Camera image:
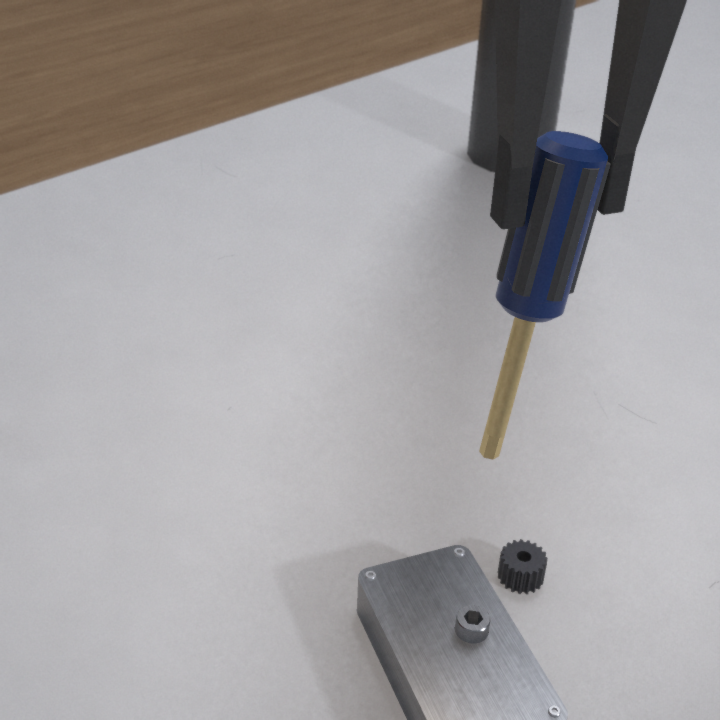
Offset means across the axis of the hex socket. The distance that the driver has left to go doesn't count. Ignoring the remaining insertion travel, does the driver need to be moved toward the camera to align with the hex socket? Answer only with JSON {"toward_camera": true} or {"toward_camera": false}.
{"toward_camera": true}
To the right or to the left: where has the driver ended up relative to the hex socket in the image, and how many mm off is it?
To the left, 3 mm
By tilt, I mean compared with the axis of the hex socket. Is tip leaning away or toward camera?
toward
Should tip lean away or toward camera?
away
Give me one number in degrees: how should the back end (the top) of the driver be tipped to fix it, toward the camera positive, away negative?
+9.8°
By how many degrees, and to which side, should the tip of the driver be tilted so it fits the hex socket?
6.2° to the right
